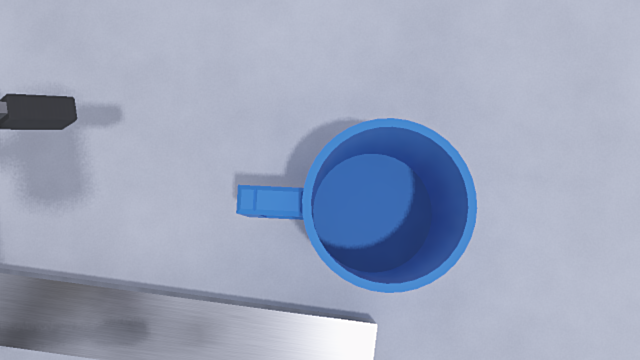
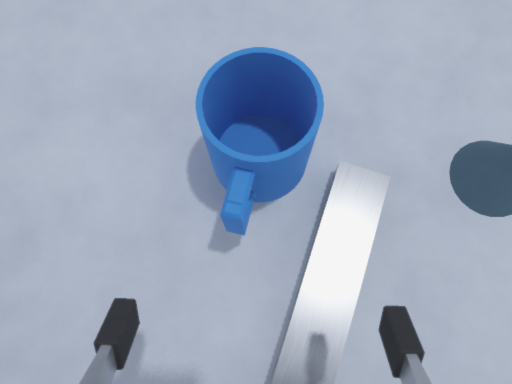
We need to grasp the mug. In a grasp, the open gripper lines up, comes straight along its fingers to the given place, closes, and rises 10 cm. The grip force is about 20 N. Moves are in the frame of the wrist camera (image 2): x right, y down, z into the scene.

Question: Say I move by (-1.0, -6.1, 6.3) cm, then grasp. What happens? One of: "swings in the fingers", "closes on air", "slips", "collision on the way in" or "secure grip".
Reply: secure grip
